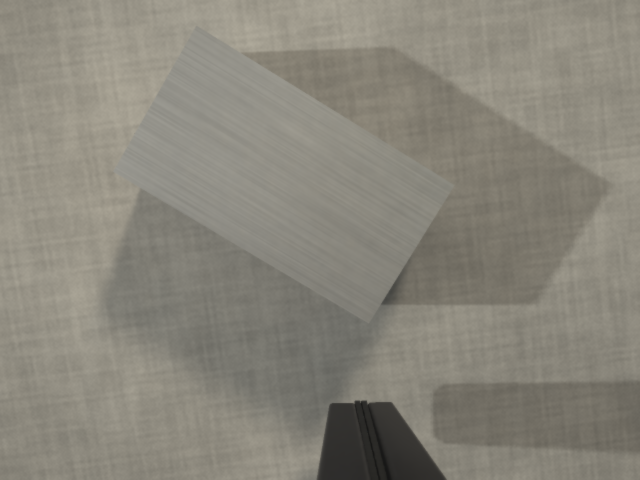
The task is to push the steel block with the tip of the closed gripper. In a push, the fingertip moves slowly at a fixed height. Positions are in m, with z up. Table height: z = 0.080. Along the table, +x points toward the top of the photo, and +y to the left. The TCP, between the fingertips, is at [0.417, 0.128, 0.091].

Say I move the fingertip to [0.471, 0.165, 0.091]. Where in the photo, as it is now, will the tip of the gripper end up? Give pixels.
[193, 194]

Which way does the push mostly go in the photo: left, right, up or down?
up

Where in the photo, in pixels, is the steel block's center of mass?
[287, 180]

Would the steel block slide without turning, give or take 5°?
No.

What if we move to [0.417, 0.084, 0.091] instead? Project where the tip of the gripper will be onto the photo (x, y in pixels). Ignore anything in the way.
[554, 430]

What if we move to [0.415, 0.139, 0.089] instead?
[312, 436]

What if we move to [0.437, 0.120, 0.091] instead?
[395, 345]
